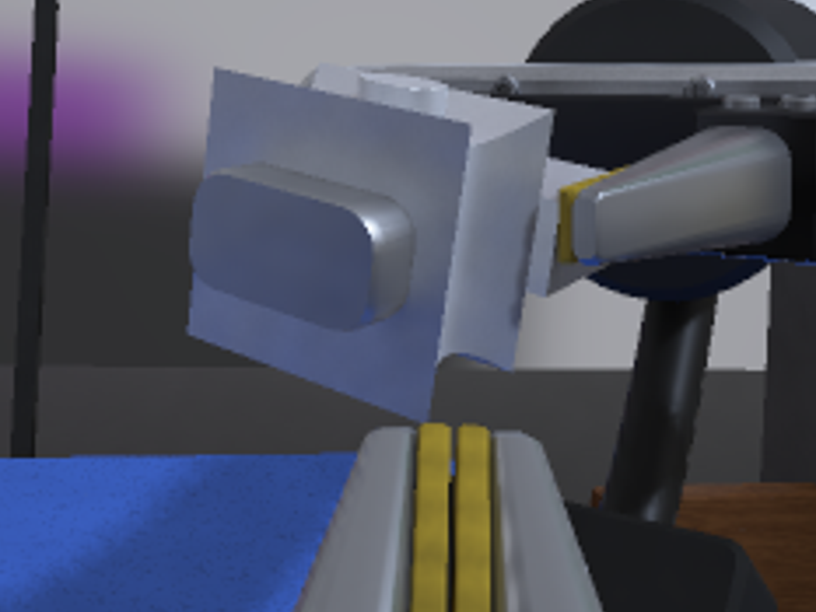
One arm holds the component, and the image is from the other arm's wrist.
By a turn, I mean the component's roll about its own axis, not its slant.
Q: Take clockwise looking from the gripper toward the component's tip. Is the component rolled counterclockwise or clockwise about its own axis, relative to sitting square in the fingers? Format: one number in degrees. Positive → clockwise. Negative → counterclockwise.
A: -10
